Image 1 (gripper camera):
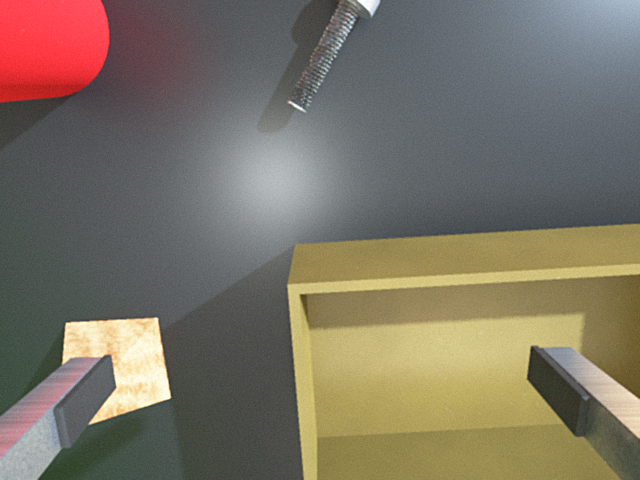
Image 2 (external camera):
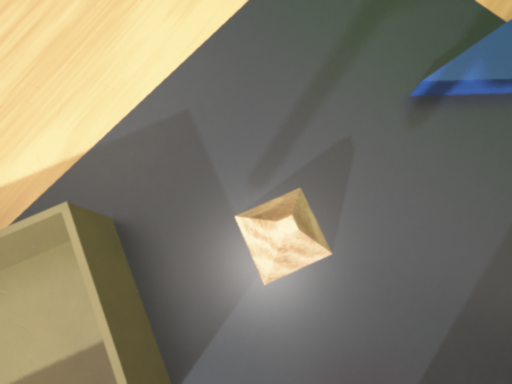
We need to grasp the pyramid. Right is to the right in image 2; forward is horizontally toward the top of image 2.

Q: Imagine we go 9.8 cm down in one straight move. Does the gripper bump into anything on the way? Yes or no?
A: Yes
